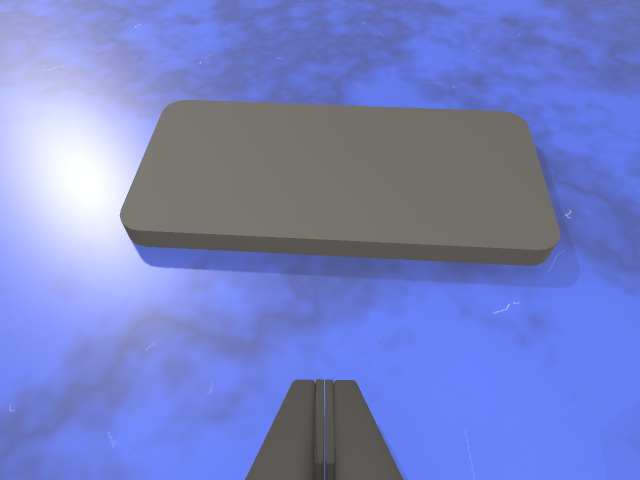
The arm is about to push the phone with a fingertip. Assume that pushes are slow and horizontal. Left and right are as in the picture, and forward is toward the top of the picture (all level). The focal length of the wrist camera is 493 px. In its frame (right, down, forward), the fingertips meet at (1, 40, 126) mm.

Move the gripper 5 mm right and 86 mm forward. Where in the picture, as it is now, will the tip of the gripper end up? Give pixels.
(337, 162)

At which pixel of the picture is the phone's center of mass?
(338, 173)

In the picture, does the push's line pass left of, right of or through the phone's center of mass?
Through it

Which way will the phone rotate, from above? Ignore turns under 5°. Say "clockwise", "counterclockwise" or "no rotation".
no rotation

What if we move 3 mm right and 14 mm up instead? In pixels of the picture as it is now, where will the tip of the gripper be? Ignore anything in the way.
(337, 372)
